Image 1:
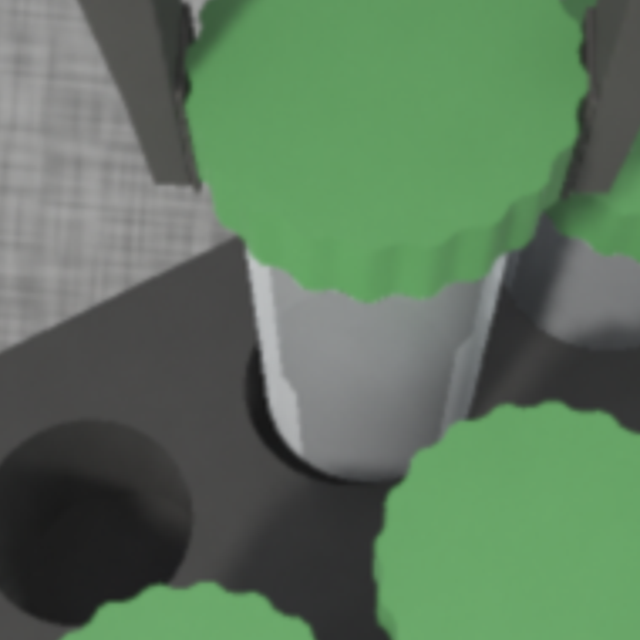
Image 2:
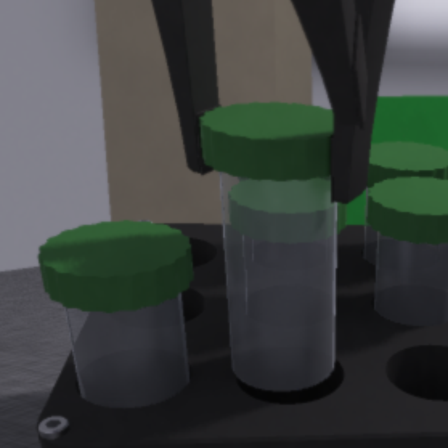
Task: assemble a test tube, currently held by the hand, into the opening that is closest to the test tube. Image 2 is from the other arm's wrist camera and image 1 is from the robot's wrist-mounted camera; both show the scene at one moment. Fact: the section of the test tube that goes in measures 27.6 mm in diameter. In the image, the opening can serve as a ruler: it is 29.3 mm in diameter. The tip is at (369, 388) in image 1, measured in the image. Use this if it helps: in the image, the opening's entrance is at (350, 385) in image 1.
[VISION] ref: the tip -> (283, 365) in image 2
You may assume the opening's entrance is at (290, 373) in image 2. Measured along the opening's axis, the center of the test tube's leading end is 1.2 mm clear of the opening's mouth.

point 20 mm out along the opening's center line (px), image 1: (351, 317)
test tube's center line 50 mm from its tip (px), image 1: (379, 178)
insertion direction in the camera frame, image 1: [0.03, 0.27, 0.96]
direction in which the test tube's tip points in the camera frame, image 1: [0.03, 0.27, 0.96]
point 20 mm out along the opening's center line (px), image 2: (289, 308)
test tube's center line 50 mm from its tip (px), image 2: (279, 188)
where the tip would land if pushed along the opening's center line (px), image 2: (283, 369)
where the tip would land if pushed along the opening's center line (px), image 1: (369, 392)
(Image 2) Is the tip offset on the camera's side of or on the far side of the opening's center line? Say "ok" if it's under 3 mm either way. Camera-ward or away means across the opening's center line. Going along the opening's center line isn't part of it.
ok
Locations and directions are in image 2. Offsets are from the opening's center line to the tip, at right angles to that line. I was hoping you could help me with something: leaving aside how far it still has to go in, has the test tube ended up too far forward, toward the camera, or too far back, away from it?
back
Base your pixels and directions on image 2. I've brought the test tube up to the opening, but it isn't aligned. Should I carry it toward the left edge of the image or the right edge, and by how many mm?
The right edge, 2 mm
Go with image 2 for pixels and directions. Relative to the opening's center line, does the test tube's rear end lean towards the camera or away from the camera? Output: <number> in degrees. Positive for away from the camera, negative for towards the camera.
0
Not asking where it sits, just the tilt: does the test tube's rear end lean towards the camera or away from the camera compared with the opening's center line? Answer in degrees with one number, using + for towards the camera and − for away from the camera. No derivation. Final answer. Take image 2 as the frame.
0
